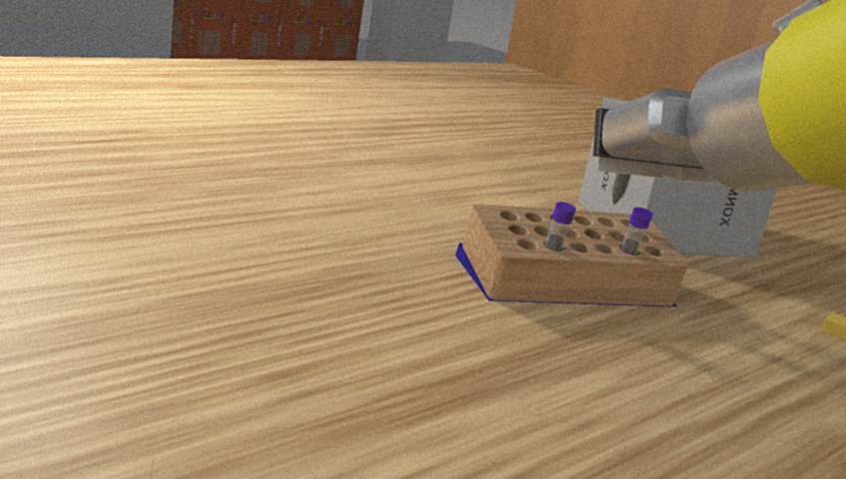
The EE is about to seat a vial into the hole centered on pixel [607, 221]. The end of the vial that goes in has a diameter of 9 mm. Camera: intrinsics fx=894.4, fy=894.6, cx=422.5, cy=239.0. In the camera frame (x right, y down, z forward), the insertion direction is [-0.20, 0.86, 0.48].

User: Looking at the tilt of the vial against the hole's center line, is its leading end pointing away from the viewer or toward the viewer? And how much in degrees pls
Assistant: Toward, 1°
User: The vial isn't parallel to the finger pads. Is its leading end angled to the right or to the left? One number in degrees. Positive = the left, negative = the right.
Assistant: 0
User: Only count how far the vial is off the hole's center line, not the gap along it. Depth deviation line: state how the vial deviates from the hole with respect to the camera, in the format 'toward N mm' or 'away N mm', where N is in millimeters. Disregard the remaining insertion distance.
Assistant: away 10 mm
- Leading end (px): [613, 204]
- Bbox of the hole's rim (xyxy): [598, 217, 616, 226]
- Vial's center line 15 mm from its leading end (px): [621, 181]
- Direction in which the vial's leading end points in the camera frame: [-0.19, 0.87, 0.46]
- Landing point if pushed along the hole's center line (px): [610, 215]
